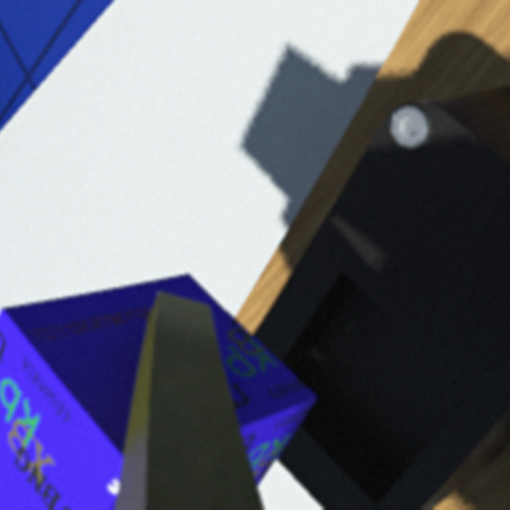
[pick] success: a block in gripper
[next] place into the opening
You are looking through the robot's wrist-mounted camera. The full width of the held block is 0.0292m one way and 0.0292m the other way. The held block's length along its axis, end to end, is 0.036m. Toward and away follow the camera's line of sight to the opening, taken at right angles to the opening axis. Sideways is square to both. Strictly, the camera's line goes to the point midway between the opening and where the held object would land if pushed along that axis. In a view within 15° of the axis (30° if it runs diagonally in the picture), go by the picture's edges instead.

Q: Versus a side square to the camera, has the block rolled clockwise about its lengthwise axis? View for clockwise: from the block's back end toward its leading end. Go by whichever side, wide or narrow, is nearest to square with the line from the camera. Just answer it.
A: No
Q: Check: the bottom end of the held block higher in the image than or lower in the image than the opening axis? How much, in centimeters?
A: Higher, 0.95 cm
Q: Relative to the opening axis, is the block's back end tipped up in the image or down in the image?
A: Up
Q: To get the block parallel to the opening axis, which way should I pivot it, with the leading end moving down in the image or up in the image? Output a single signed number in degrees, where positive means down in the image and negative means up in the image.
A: -2.6
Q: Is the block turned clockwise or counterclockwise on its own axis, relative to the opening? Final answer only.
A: Counterclockwise
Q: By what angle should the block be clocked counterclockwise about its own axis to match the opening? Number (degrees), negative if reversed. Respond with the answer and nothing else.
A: -4.0
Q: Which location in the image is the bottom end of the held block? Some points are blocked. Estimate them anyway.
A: [212, 399]
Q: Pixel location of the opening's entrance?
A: [359, 391]
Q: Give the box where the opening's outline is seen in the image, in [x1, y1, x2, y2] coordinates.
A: [263, 270, 471, 505]
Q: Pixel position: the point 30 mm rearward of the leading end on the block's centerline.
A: [62, 447]
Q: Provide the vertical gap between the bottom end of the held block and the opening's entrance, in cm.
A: 3.53 cm
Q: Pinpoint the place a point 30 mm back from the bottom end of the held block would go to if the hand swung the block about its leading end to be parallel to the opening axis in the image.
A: [63, 458]
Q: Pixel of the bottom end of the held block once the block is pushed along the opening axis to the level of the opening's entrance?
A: [342, 342]
